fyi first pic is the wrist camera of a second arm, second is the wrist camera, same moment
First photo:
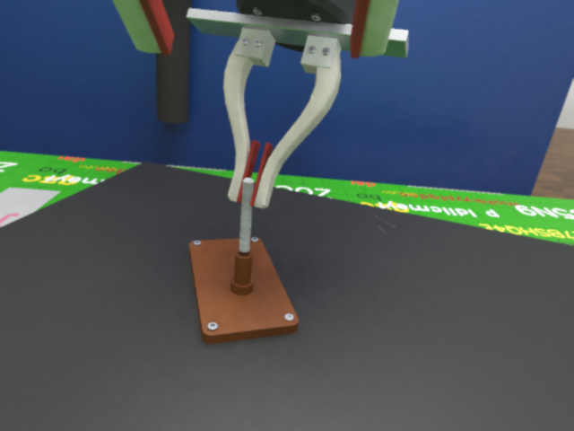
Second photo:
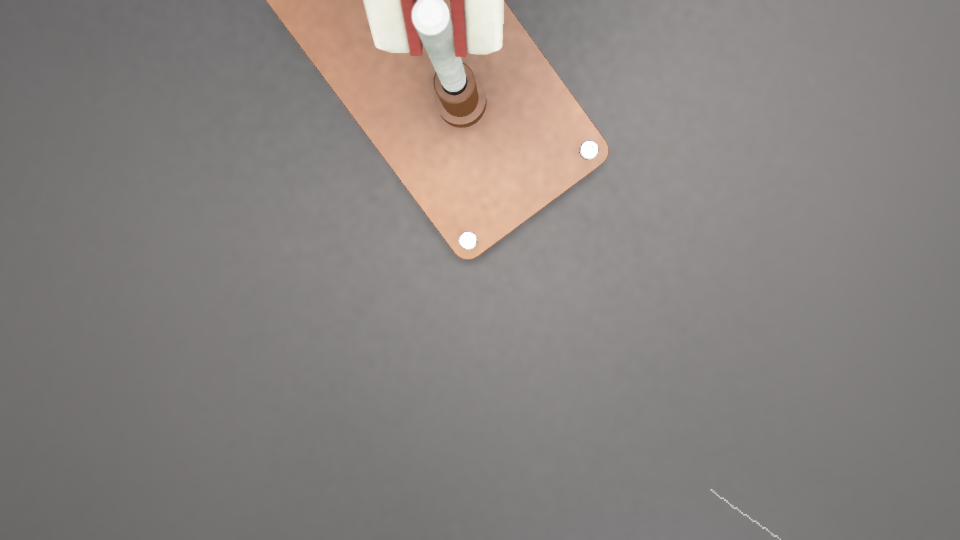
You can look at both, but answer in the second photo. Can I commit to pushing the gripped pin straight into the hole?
Yes. It's lined up and straight, so push it straight in.
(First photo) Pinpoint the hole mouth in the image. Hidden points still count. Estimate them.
(243, 253)
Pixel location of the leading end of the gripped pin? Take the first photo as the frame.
(244, 250)
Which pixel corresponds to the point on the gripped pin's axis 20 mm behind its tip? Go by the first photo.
(246, 220)
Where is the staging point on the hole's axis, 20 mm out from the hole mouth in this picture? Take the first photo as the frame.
(245, 223)
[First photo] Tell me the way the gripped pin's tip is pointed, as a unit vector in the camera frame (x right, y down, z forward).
[-0.10, 0.91, 0.41]
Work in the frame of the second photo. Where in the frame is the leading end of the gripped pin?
(453, 79)
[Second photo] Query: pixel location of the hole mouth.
(454, 81)
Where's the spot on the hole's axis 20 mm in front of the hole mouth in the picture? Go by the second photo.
(445, 59)
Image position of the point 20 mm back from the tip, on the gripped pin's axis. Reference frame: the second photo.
(445, 56)
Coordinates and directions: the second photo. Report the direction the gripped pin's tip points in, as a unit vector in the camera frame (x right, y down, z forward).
[0.04, -0.09, 0.99]
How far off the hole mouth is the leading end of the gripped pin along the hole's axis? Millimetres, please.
1.8 mm
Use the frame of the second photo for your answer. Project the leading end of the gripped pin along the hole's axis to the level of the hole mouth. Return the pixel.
(454, 81)
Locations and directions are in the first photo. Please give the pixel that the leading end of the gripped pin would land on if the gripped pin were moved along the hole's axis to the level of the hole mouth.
(244, 253)
